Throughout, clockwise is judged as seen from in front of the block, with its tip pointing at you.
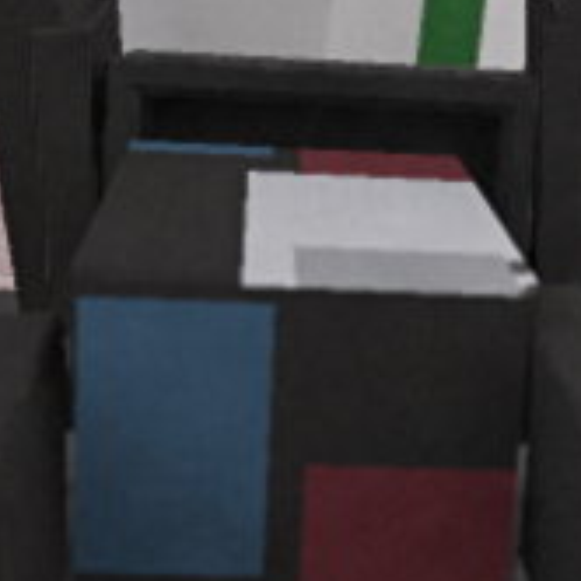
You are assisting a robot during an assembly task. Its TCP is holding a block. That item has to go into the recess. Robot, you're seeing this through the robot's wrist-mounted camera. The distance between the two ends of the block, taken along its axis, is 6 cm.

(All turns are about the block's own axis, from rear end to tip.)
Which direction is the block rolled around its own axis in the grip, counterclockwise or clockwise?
Counterclockwise

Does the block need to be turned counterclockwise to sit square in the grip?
No
